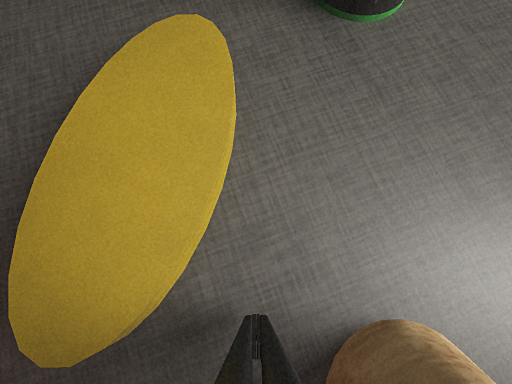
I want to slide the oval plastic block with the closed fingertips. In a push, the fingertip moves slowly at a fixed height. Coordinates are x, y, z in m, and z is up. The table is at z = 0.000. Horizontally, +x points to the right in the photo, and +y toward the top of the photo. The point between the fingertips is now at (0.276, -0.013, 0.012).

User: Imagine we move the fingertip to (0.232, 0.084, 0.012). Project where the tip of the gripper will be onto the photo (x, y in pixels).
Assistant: (178, 131)

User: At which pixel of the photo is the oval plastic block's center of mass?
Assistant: (143, 162)

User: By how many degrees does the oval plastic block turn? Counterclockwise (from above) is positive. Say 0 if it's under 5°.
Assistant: 16

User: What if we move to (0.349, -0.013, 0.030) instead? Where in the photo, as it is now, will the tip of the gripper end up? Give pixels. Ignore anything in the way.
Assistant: (442, 330)

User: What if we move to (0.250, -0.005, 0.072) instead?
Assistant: (148, 335)
